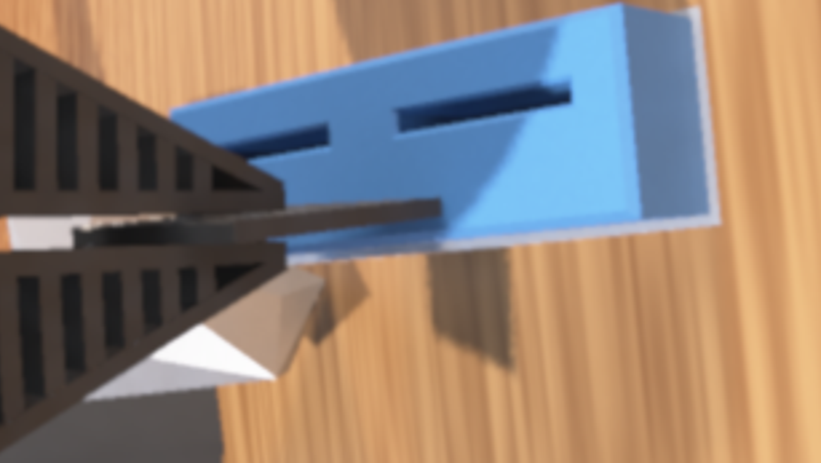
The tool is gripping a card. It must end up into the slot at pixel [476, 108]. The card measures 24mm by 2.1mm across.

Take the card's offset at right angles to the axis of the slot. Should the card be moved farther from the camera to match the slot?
No

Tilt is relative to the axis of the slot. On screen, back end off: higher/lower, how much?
Lower, 2.6°

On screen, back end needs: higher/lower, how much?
Higher, 2.6°

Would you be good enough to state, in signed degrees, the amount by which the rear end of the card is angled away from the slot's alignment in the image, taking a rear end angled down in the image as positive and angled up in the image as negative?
+2.6°

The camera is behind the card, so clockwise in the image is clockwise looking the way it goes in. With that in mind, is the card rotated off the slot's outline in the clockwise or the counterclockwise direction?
It's rotated off in the clockwise direction.

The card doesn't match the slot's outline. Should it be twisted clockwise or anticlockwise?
anticlockwise

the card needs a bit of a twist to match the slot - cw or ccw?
ccw

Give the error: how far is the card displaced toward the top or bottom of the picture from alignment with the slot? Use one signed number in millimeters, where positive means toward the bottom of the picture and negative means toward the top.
+11.3 mm

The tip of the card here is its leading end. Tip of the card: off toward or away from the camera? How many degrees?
Away, 6.6°

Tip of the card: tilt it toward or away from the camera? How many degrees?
Toward, 6.6°
